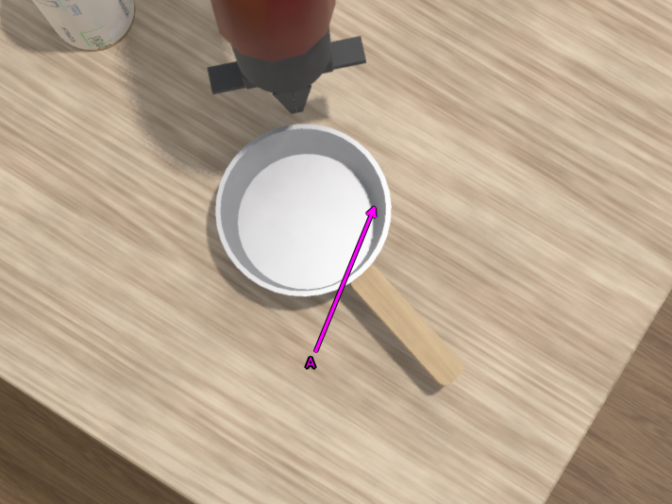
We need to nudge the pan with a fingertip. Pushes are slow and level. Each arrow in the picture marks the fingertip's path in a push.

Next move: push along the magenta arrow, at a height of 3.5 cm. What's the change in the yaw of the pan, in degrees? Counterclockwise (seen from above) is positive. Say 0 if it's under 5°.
41
